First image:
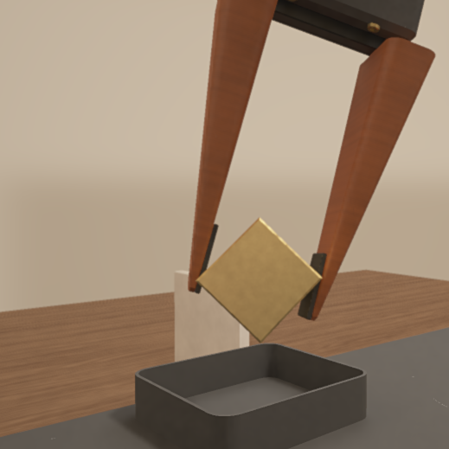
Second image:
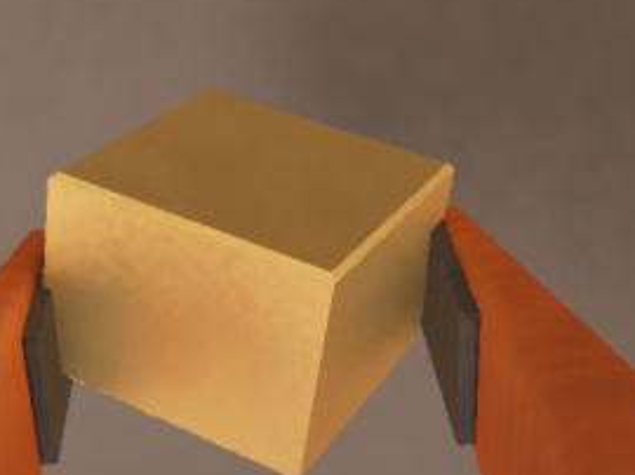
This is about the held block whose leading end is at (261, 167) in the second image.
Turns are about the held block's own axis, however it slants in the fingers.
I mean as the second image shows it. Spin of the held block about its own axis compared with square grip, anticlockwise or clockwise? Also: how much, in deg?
30.1° clockwise
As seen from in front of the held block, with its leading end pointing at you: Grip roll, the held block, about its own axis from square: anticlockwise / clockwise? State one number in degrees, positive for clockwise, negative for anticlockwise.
+30.1
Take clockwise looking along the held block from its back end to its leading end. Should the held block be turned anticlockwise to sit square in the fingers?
No
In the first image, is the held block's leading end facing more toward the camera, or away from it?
Toward
